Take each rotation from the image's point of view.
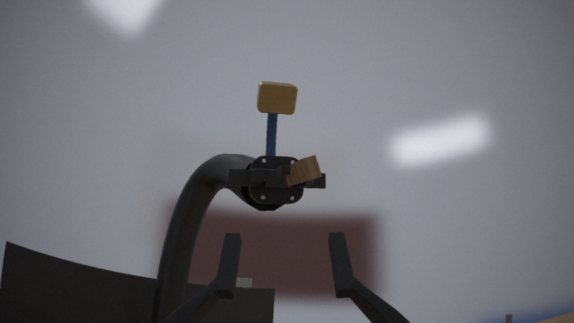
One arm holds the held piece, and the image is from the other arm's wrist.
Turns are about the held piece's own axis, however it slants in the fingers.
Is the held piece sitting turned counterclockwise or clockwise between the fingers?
counterclockwise
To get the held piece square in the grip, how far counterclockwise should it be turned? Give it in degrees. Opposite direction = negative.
-19
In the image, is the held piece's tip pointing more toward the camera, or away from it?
toward
